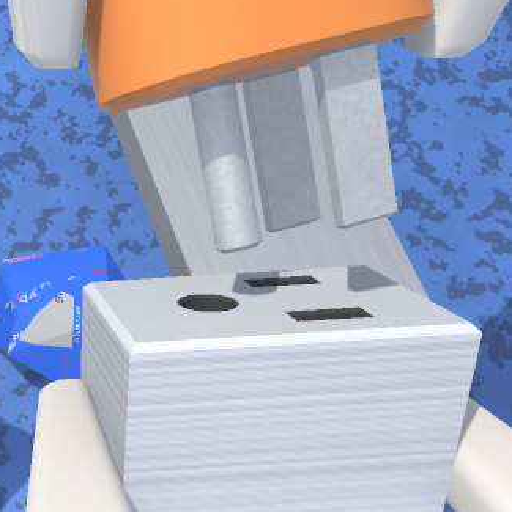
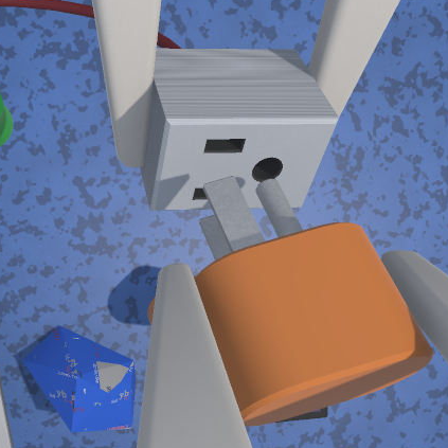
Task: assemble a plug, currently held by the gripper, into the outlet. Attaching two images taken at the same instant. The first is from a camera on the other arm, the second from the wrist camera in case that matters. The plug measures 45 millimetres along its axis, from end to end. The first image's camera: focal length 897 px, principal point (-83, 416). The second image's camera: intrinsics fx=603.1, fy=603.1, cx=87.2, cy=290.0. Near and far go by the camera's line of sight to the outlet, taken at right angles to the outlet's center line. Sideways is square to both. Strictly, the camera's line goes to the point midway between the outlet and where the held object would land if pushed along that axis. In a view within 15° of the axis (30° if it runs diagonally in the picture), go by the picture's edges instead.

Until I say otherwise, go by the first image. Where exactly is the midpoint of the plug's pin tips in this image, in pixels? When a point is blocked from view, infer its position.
(287, 236)

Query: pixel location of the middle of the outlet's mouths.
(259, 299)

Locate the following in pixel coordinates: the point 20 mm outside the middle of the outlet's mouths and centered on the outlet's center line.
(279, 116)

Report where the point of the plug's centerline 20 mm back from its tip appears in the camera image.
(257, 49)

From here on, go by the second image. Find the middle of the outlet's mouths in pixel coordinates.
(240, 170)

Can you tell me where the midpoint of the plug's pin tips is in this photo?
(238, 192)

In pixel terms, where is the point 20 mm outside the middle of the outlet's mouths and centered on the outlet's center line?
(267, 234)

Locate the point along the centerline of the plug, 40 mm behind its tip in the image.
(322, 368)

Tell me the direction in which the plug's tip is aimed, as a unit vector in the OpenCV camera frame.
[-0.26, -0.85, 0.45]

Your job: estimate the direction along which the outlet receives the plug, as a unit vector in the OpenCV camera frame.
[-0.09, -0.75, 0.65]

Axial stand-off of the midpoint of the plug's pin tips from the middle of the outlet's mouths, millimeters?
7.2 mm

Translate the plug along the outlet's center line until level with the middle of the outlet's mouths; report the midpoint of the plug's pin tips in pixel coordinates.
(230, 170)

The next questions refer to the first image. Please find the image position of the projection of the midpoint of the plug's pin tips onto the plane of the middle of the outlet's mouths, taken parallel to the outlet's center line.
(279, 298)

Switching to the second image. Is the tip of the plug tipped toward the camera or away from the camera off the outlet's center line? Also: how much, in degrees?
Toward, 15.9°

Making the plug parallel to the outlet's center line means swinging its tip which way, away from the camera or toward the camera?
Away

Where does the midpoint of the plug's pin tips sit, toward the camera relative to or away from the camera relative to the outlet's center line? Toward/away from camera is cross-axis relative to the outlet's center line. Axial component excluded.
Toward

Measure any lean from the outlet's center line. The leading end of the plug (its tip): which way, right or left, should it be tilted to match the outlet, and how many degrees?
Right, 3.3°

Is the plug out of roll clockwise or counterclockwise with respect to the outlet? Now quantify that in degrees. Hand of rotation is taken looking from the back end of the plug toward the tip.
Counterclockwise, 11.8°

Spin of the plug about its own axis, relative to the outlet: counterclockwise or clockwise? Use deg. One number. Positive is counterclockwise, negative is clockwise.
11.8

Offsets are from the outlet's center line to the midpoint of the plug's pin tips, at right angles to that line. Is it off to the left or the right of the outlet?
left

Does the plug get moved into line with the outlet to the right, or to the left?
right

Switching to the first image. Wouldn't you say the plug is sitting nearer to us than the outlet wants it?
No

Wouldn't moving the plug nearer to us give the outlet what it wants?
Yes
